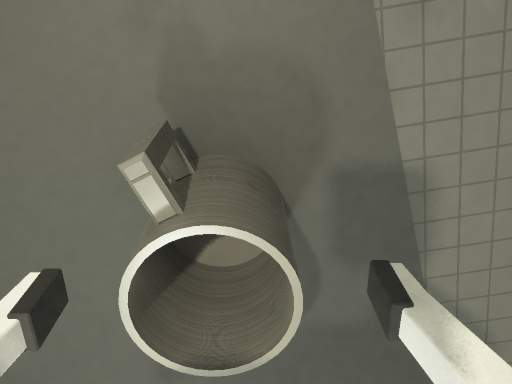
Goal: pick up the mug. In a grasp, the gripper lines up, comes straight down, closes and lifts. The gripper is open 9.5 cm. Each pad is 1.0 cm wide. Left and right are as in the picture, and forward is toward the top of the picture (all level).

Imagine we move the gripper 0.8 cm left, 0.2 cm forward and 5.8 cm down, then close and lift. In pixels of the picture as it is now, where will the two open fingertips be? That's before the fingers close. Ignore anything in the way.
(97, 203) and (315, 198)

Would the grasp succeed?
Yes.

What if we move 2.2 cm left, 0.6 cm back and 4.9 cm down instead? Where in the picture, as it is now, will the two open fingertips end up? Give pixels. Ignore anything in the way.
(60, 229) and (285, 224)

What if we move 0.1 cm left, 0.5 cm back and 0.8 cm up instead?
(54, 314) and (368, 305)

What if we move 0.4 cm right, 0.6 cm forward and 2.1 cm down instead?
(96, 234) and (364, 227)

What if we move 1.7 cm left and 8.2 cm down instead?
(93, 187) and (288, 183)

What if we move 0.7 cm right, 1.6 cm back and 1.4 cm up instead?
(79, 358) and (398, 348)

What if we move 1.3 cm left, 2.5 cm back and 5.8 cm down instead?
(93, 257) and (300, 252)

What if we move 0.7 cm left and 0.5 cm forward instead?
(40, 271) and (347, 263)
